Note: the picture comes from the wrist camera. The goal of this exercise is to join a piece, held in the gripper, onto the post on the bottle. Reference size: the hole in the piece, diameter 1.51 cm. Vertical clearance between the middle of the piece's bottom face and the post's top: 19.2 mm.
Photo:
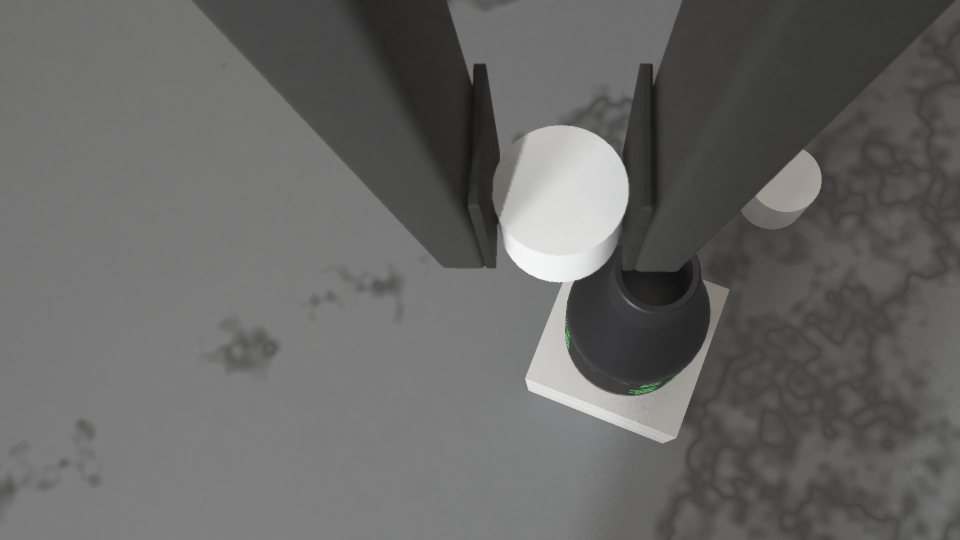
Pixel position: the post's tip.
(657, 271)
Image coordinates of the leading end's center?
(560, 223)
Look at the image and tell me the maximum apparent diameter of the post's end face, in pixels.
88 px
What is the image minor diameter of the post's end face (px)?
84 px
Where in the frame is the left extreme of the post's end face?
(613, 271)
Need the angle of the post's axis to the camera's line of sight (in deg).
13.9 degrees
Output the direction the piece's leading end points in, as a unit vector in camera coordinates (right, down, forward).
[0.08, 0.22, 0.97]
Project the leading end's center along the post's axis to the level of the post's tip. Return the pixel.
(559, 253)
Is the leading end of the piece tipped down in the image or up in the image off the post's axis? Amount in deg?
up, 0.1 degrees
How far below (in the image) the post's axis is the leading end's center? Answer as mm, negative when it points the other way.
-3.4
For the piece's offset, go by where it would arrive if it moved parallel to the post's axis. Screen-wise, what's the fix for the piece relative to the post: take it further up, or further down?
Take it further down on the screen.
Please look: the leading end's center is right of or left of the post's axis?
left
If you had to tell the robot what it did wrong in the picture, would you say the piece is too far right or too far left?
I'd say it's too far left.
